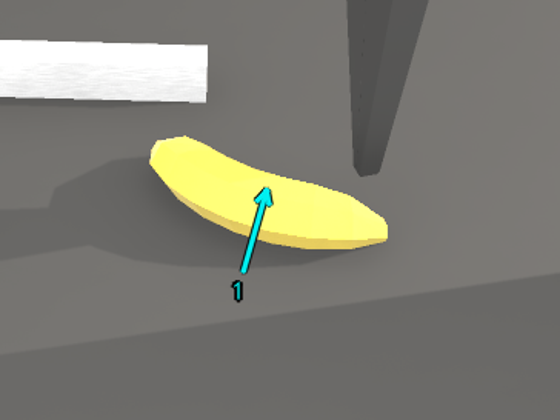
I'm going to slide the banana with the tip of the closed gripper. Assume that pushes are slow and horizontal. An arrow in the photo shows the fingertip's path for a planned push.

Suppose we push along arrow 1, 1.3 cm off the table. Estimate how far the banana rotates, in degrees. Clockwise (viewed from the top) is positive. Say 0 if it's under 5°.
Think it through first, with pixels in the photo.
The push goes from (243, 271) to (266, 190).
In the photo, it goes mostly up.
The center of mass is at (250, 195).
The push's line passes right of the center of mass.
Pushing up, right of the center of mass, turns it counterclockwise.
Answer: -21
